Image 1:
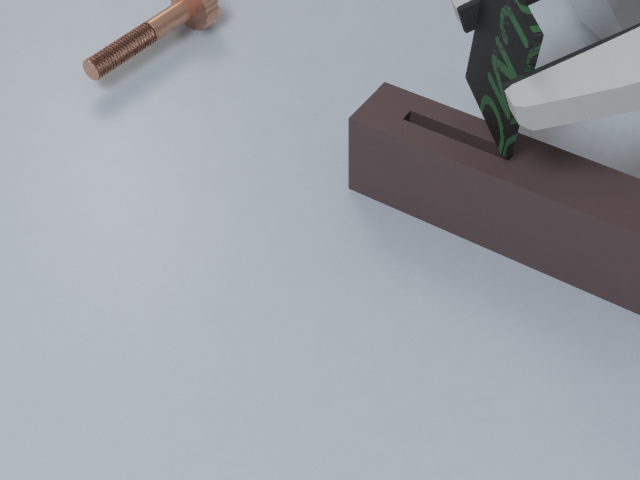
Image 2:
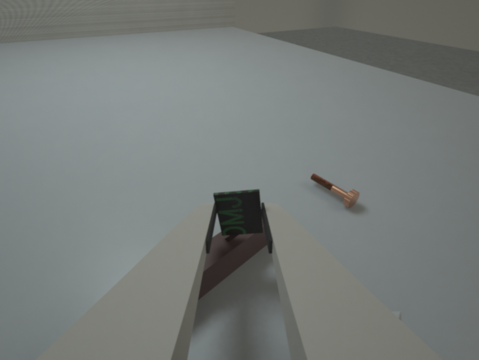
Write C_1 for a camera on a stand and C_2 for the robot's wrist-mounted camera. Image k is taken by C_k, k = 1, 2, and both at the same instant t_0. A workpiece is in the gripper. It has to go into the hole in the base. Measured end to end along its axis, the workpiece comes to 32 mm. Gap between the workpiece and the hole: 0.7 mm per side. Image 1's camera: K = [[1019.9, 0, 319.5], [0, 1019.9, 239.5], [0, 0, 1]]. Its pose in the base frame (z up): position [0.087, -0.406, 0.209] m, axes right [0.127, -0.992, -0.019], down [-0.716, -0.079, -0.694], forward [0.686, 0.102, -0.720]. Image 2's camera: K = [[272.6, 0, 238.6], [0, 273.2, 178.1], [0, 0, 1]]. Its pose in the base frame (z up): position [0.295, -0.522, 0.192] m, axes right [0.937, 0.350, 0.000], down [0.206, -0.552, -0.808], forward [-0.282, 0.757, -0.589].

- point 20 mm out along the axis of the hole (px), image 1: (466, 57)
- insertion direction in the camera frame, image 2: [0.00, 0.81, 0.59]
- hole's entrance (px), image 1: (458, 135)
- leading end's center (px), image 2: (242, 233)
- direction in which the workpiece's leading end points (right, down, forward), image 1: [-0.04, 0.62, 0.78]
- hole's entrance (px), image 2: (241, 229)
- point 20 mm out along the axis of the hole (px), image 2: (242, 205)
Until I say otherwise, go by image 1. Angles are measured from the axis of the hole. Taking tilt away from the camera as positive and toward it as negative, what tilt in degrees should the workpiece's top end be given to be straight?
+5°
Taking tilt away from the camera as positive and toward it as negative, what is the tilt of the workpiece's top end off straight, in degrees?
-5°
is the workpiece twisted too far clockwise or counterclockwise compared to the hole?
clockwise
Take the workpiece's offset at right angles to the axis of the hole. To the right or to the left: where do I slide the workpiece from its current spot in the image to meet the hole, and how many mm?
To the left, 6 mm
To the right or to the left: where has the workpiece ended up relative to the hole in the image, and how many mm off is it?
To the right, 6 mm
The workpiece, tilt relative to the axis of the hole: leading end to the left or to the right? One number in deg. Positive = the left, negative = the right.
4
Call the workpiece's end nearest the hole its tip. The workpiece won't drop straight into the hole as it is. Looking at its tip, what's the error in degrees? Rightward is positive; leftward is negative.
-4°
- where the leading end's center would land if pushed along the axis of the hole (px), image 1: (485, 129)
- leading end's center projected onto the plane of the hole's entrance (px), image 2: (242, 237)
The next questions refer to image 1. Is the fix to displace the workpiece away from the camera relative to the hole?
No
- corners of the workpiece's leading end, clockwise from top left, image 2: (222, 233), (262, 230), (263, 233), (222, 236)
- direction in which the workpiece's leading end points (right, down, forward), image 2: [0.11, 0.78, 0.61]
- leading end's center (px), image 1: (487, 115)
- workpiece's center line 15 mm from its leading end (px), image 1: (499, 61)
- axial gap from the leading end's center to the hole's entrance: 4 mm
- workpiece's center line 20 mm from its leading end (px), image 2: (238, 208)
